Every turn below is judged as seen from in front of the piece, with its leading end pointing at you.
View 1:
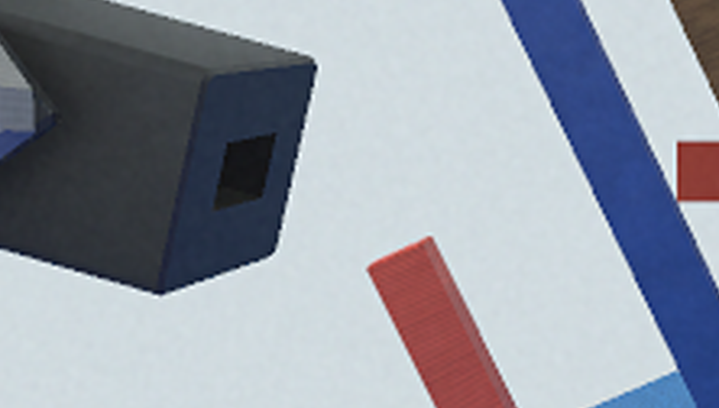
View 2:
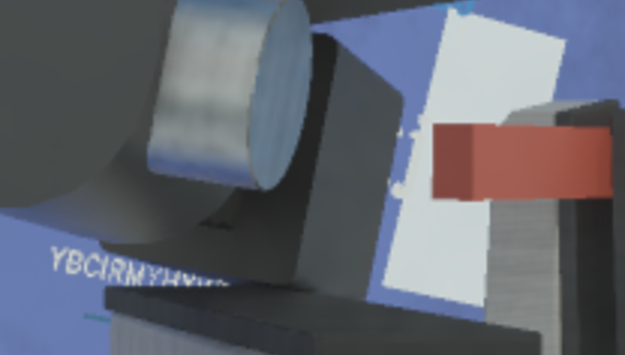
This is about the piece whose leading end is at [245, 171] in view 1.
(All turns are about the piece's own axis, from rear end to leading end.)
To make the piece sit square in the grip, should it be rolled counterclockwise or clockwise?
clockwise
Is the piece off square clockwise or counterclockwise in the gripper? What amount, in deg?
counterclockwise, 8°
